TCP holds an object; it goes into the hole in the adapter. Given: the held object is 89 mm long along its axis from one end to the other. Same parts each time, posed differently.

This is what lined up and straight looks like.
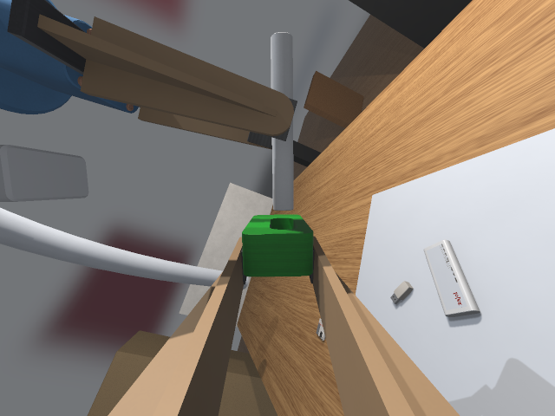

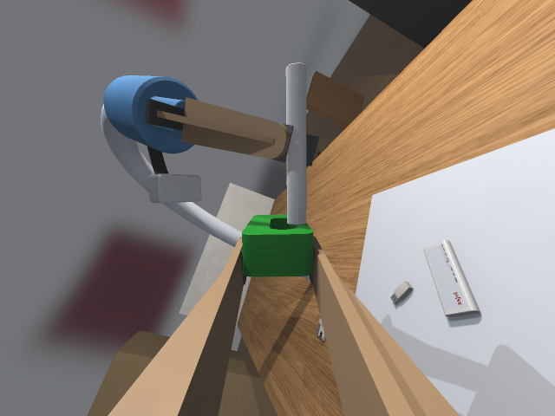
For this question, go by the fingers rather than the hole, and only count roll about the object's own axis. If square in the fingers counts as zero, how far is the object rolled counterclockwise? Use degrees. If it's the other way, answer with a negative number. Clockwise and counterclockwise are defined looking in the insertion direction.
28

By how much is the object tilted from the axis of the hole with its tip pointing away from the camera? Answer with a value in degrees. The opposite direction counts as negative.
0

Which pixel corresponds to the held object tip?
[297, 220]

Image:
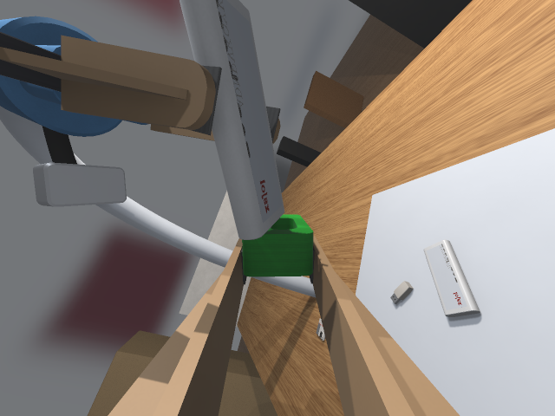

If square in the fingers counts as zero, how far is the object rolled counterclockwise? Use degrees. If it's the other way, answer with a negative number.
5

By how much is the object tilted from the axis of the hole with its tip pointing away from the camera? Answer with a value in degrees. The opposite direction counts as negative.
10

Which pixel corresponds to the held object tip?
[264, 223]

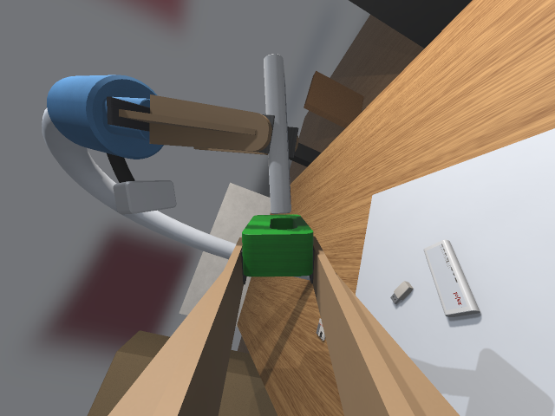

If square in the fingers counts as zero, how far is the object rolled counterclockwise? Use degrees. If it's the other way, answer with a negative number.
22

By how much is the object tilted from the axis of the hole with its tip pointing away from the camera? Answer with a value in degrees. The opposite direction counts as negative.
-5

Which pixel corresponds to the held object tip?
[282, 212]

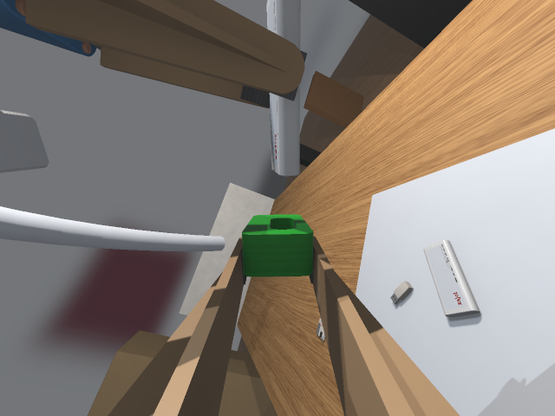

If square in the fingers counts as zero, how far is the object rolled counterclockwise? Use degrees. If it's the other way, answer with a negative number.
0

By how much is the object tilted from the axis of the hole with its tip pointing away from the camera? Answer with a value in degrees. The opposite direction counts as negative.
11

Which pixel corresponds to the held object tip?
[284, 171]

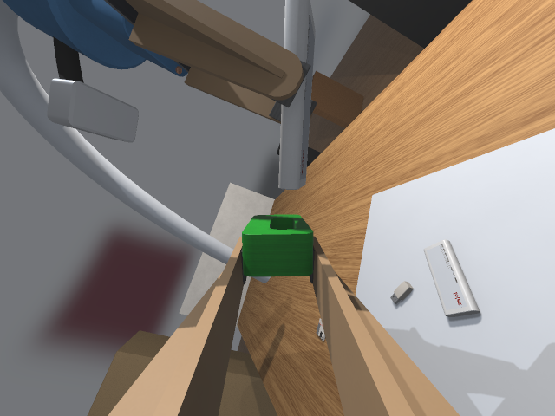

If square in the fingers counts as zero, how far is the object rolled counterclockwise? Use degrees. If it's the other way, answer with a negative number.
0

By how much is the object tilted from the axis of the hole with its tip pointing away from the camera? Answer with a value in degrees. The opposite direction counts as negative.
6

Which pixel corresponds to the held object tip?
[293, 186]
